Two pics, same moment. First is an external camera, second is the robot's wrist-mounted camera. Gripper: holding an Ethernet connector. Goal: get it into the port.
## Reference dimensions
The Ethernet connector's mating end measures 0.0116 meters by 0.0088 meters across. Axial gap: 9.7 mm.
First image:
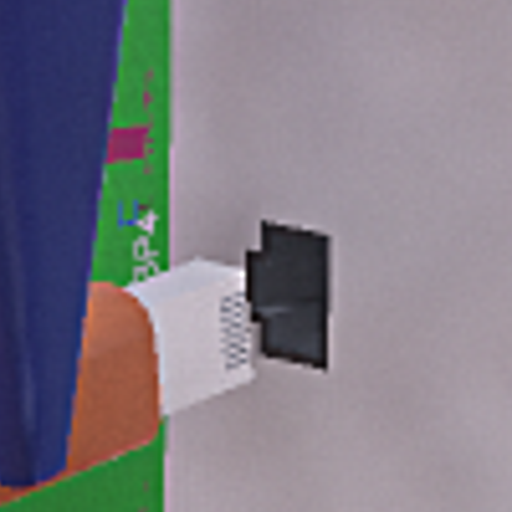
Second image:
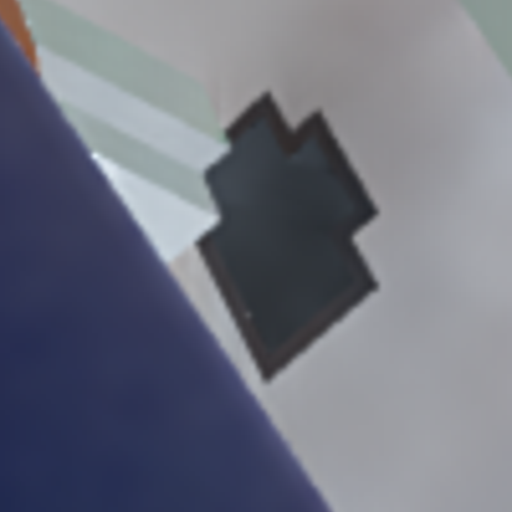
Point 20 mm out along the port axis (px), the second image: (9, 152)
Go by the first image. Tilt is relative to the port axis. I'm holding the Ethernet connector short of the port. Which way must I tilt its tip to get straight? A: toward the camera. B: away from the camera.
B
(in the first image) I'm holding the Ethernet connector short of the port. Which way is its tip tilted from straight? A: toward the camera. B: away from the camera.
A
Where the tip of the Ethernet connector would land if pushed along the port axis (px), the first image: (289, 302)
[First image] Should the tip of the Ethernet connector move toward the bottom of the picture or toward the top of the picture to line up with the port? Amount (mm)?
1 mm up
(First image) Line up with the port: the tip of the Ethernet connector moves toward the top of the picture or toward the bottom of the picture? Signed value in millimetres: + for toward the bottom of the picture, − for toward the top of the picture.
-1
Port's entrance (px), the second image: (266, 233)
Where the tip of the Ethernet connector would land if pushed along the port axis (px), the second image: (268, 214)
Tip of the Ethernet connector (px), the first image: (227, 318)
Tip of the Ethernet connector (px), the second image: (148, 177)
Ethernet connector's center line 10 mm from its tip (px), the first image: (155, 346)
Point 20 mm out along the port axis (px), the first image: (163, 328)
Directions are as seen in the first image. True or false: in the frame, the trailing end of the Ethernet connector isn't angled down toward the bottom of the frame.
False
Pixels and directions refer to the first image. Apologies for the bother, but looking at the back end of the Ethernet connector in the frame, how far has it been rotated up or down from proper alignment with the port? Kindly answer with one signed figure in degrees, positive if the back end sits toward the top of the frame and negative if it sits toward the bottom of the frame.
-6°
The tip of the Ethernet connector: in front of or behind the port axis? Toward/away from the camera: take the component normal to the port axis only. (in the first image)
Behind
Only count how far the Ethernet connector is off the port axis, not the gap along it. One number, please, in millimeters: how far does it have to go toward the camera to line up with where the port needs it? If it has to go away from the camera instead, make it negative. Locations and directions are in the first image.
+1 mm
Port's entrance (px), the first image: (294, 295)
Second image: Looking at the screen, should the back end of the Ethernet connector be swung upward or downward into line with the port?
downward
